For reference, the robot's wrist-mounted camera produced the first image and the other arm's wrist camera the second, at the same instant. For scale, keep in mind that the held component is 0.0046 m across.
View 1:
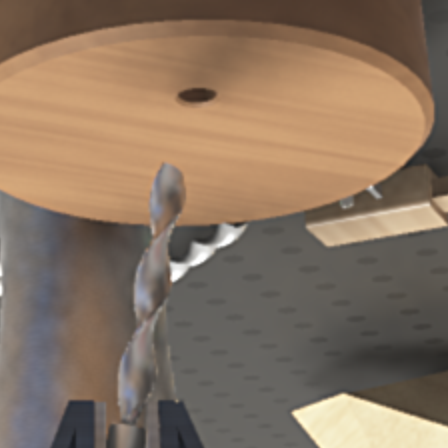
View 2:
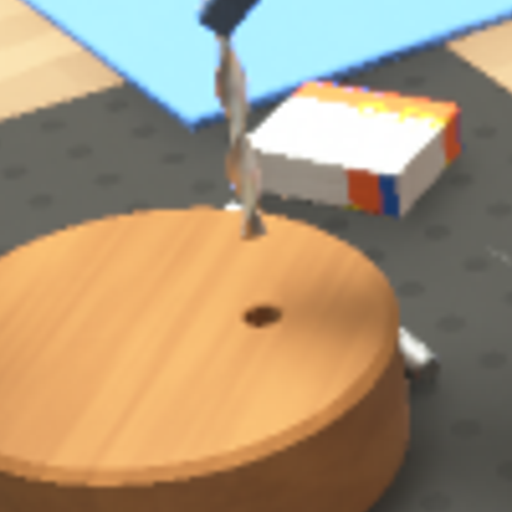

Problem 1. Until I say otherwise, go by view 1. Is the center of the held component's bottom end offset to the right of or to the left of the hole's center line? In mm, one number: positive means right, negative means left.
-3.6

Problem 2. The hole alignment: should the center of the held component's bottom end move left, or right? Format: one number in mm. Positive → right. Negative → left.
3.6
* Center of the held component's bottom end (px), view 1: (172, 170)
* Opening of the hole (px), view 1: (197, 98)
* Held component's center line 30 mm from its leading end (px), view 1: (132, 402)
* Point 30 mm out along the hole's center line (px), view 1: (207, 321)
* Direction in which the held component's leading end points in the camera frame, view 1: [0.18, -0.85, 0.49]
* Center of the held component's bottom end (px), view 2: (253, 236)
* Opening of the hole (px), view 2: (261, 314)
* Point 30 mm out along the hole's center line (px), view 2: (233, 121)
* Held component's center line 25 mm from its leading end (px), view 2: (227, 58)
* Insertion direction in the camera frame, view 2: [0.02, 0.78, 0.62]
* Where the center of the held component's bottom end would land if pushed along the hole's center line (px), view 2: (263, 300)
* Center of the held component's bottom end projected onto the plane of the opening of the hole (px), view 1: (170, 96)

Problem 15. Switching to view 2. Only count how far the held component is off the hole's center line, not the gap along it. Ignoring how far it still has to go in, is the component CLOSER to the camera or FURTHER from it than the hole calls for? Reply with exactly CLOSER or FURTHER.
FURTHER
